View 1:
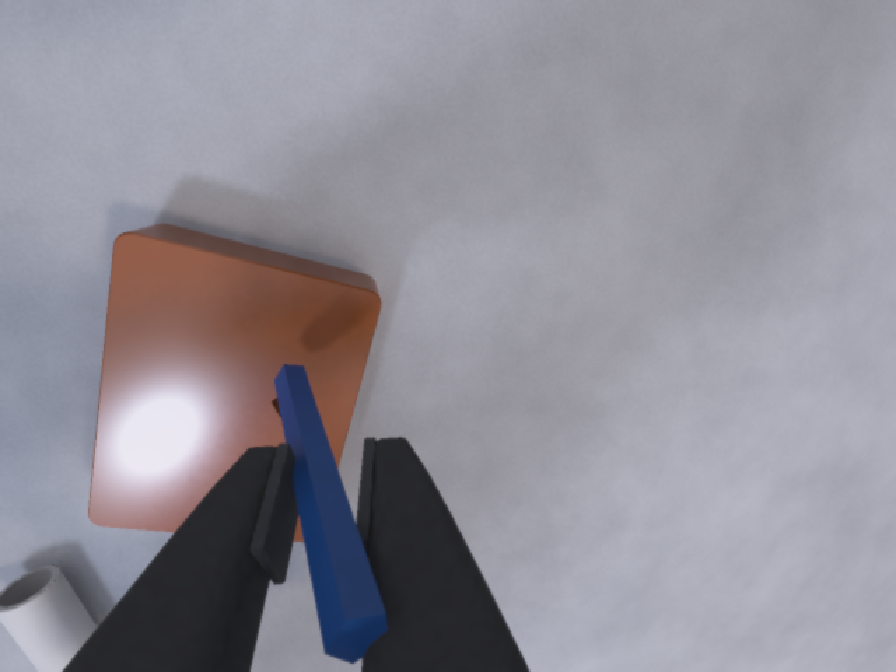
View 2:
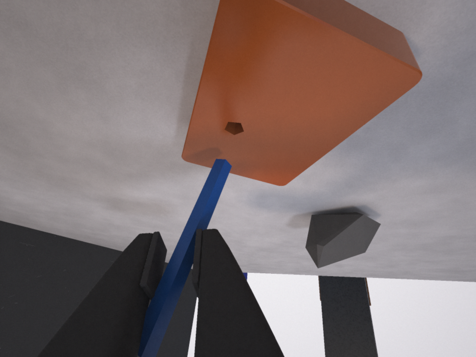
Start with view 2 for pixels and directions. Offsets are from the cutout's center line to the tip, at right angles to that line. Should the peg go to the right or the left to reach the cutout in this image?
The right

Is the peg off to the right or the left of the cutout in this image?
The left

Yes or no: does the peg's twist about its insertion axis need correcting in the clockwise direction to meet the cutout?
Yes

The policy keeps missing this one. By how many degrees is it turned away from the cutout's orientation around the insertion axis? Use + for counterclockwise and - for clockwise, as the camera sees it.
20°

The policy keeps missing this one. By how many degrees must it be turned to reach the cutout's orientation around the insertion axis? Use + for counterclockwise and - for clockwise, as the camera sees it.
-20°

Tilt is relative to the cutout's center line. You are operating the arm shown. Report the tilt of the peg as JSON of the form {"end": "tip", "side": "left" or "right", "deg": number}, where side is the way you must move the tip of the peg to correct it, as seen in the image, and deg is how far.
{"end": "tip", "side": "left", "deg": 12}

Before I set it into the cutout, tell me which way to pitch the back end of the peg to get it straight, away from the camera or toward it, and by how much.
Away from the camera by 2°

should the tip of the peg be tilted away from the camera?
no

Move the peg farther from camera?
No
